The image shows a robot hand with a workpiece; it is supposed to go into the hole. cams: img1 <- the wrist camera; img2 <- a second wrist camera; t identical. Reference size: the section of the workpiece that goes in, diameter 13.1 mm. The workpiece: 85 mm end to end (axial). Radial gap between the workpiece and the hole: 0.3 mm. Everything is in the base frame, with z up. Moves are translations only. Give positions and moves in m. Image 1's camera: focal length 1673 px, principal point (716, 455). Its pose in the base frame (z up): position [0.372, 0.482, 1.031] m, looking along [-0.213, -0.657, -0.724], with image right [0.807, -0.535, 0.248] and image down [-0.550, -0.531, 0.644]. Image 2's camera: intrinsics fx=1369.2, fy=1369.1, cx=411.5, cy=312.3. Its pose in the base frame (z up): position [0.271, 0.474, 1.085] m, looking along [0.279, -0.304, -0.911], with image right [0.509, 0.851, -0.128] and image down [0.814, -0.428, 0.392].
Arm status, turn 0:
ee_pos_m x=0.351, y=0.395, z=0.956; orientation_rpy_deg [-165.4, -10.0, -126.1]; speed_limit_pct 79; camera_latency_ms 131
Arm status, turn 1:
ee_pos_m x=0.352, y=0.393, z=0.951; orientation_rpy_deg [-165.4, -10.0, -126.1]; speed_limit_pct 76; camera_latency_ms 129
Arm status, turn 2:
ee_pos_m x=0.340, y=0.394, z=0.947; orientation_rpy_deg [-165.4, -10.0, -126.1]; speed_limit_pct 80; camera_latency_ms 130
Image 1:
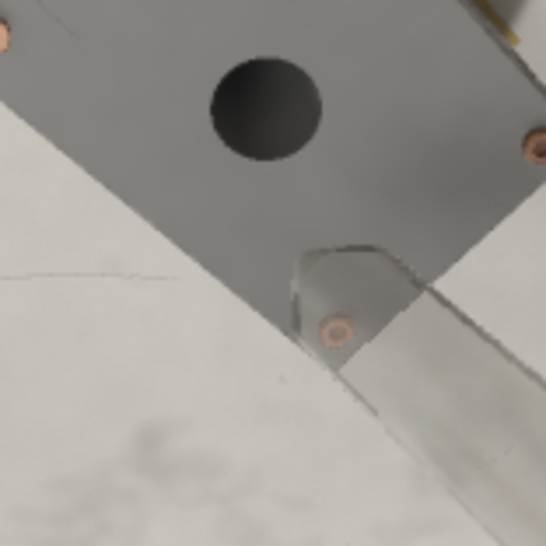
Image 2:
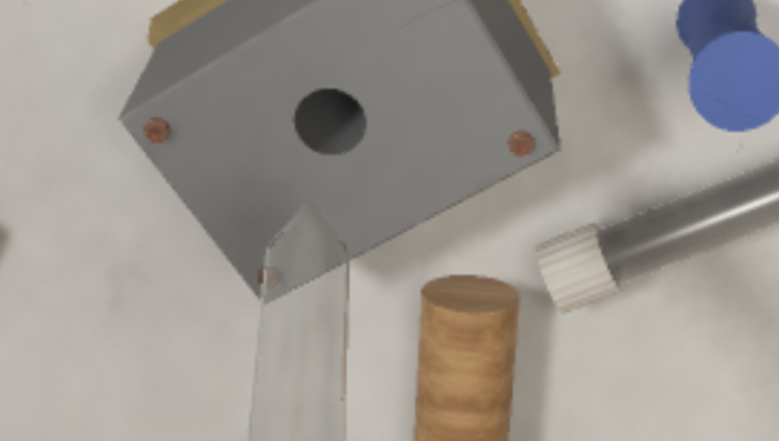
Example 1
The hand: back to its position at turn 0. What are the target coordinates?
x=0.351, y=0.395, z=0.956

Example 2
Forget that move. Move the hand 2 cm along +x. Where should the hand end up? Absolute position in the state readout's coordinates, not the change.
x=0.360, y=0.394, z=0.947
